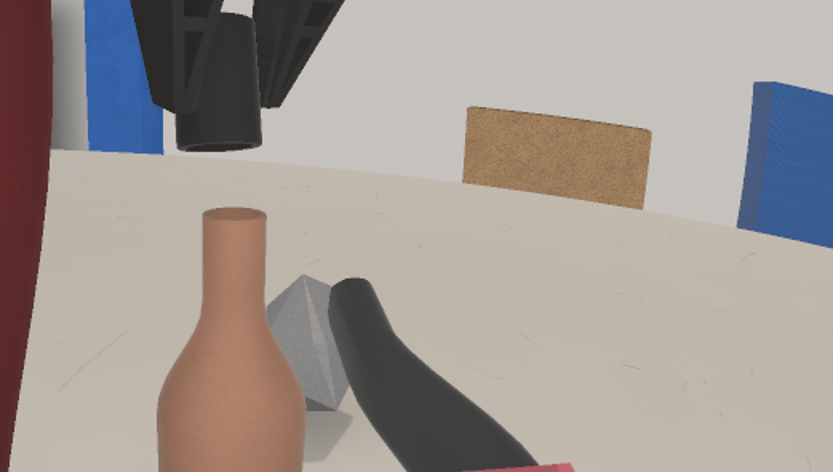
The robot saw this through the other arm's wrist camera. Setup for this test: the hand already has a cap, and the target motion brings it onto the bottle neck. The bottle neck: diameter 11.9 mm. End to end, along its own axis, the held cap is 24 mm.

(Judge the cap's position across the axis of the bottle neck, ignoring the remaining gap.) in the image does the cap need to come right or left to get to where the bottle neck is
right
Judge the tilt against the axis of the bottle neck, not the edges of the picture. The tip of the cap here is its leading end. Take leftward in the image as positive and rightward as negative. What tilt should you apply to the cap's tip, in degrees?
3.0°
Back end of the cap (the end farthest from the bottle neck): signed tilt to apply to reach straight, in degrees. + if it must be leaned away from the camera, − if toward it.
-13.5°
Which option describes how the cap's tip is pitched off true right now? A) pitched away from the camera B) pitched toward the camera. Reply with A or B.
B
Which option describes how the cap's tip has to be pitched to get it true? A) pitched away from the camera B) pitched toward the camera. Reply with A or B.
A
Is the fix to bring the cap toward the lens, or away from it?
Toward the lens, 3 mm.
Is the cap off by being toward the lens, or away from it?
Away from the lens, 3 mm.
